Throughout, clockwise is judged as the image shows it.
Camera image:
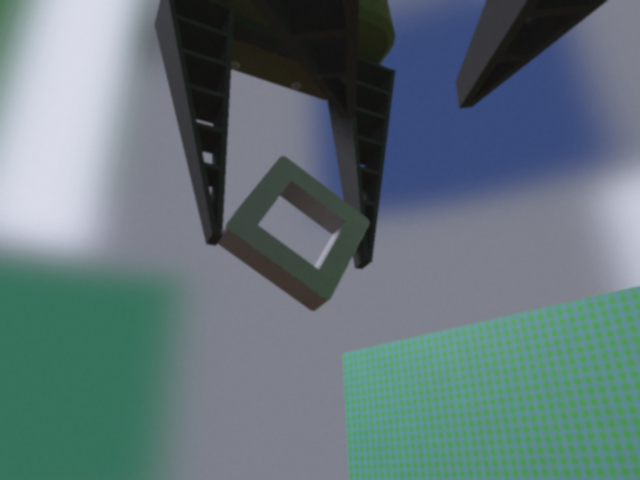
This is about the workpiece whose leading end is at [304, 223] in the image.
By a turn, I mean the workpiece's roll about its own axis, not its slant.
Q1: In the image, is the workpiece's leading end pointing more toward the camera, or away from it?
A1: toward
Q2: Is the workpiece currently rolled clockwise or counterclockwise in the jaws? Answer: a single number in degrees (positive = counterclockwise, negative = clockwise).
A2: -31
